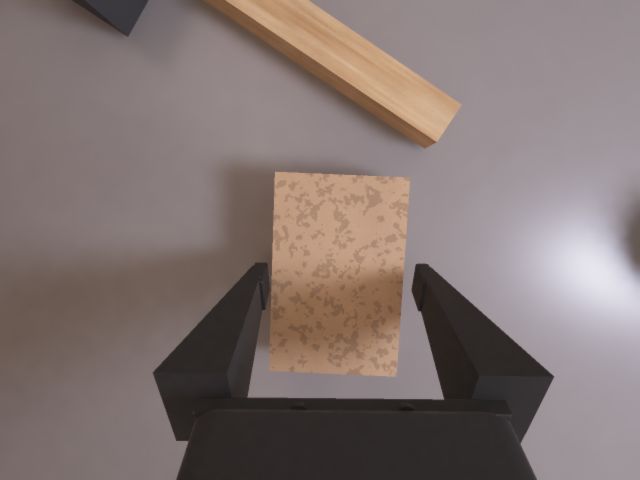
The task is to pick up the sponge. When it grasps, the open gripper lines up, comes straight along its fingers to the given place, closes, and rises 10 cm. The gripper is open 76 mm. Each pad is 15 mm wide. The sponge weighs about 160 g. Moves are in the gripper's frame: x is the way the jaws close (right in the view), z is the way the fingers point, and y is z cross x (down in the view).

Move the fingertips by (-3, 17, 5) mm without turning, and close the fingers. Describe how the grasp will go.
It's held firmly, and lifts cleanly.

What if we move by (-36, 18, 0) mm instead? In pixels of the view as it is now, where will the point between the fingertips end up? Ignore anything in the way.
(273, 302)

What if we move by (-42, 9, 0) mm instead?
(263, 289)

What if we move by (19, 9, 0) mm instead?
(375, 291)

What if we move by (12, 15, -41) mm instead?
(370, 357)

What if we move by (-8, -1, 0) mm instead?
(326, 275)
